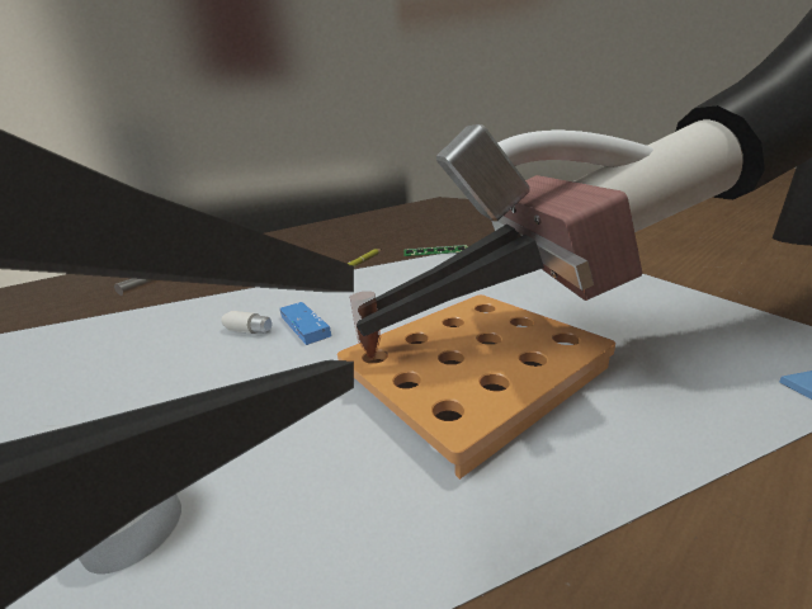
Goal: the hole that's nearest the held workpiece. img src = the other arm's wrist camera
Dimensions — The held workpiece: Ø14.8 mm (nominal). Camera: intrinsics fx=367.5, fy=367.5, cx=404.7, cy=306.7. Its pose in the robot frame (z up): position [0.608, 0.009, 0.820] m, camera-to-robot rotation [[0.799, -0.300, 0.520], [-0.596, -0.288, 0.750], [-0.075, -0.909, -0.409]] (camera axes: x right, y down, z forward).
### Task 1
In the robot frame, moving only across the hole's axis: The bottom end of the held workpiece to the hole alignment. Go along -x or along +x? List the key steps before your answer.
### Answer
Move right ≈ 1.9 mm, along [0.88, -0.47, 0.00]
Move farther from the camera ≈ 2.8 mm, along [0.47, 0.88, 0.00]
x: 1.9 × 0.88 + 2.8 × 0.47 = 3.0 mm
Answer: +x

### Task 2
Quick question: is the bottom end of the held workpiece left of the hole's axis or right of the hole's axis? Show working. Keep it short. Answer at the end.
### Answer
Tip at [372, 357], hole at [375, 356]
Gap along the axis ≈ 1.1 mm
Pushed straight in, it lands at [372, 358]
Its miss has a component of 3.0 px left
Scale that way ≈ 1.61 px/mm
Offset = 3.0 / 1.61 = 1.9 mm
Answer: Left

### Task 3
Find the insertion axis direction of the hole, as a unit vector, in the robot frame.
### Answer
[0.00, 0.00, -1.00]

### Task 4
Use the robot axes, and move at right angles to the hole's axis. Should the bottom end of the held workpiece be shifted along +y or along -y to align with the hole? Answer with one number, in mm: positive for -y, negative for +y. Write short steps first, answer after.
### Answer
Move right ≈ 1.9 mm, along [0.88, -0.47, 0.00]
Move farther from the camera ≈ 2.8 mm, along [0.47, 0.88, 0.00]
y: 1.9 × -0.47 + 2.8 × 0.88 = 1.6 mm
Answer: -1.6

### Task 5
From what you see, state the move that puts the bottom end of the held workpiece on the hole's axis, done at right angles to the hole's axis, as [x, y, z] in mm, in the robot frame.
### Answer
[2.9, 1.5, 0.0]

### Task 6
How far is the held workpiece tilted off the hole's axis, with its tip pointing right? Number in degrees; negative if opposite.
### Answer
1

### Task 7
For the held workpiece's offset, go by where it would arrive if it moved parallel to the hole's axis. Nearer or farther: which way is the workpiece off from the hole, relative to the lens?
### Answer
Nearer

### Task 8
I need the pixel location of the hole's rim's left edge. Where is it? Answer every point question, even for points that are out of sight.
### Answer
[362, 357]

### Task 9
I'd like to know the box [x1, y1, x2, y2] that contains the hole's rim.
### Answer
[362, 349, 387, 362]

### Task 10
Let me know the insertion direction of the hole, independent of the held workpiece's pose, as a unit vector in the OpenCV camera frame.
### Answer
[0.08, 0.91, 0.41]

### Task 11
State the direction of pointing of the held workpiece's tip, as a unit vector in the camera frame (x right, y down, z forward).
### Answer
[0.11, 0.93, 0.36]

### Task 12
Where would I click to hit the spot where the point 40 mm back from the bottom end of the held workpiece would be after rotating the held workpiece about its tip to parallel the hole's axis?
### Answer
[364, 298]
